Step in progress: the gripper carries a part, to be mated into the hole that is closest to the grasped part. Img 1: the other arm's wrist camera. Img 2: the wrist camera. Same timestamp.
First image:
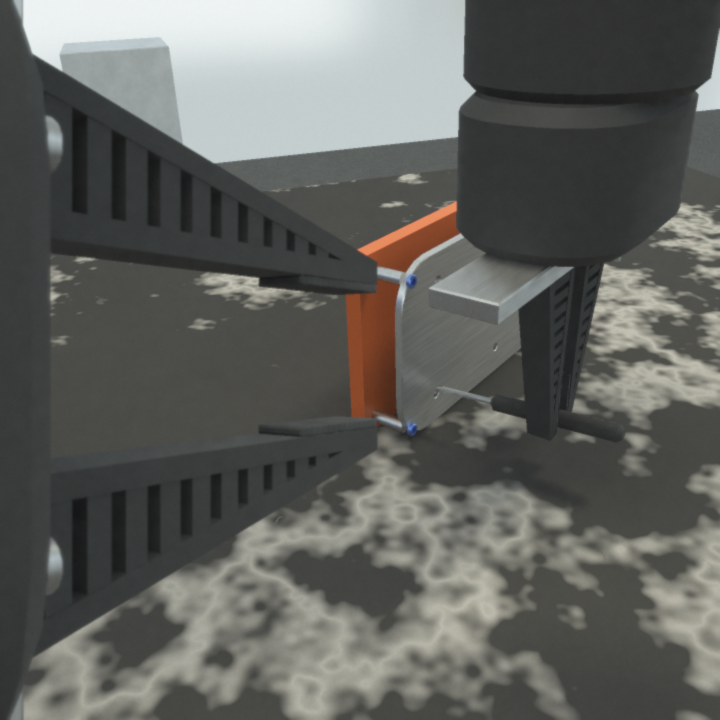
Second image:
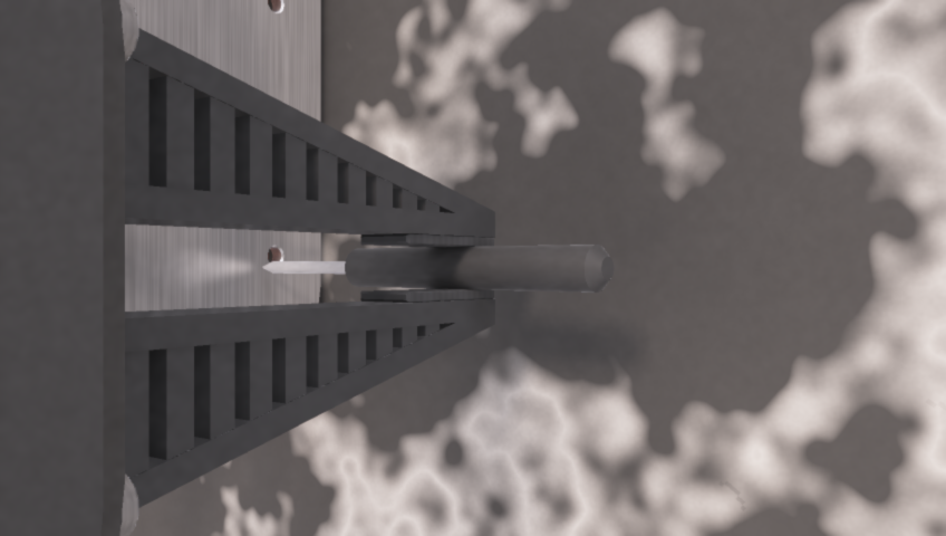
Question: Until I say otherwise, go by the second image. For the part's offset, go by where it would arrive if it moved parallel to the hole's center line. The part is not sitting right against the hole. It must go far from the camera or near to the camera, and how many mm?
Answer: Far from the camera, by 4.3 mm.
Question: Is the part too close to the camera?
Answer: Yes.
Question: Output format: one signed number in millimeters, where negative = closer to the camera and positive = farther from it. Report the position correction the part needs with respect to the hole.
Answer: 4.3
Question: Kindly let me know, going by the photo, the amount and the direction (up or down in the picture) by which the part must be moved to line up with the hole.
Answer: Up, 2.1 mm
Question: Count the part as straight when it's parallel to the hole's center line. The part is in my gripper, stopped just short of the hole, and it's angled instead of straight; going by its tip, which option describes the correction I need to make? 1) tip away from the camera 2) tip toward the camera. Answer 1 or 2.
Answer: 2
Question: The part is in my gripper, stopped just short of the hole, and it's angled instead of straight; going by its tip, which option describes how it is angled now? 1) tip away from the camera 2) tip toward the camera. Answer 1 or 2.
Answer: 1
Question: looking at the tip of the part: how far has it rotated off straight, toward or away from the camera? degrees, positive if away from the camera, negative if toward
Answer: +4.7°
